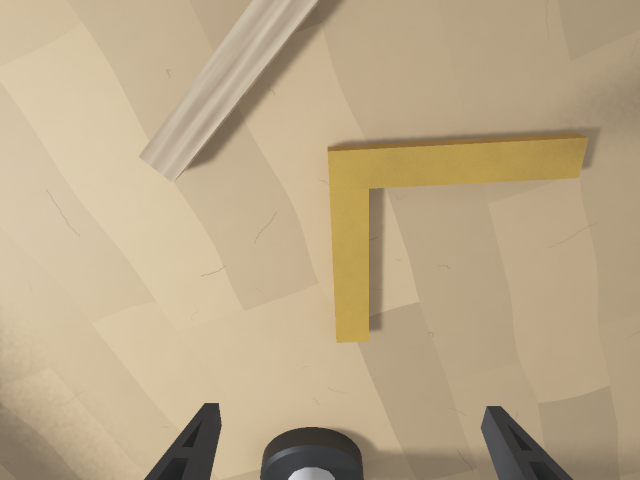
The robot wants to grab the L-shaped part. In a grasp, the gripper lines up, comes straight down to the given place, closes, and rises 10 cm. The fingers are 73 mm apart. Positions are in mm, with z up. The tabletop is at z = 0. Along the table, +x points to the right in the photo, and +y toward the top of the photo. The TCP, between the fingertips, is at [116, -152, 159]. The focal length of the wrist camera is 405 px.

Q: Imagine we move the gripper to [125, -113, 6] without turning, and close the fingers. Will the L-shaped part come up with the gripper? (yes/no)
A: no

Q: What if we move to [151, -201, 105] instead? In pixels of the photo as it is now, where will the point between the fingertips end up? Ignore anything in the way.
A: [417, 392]

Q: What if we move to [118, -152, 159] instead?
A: [360, 415]

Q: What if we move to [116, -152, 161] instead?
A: [352, 422]
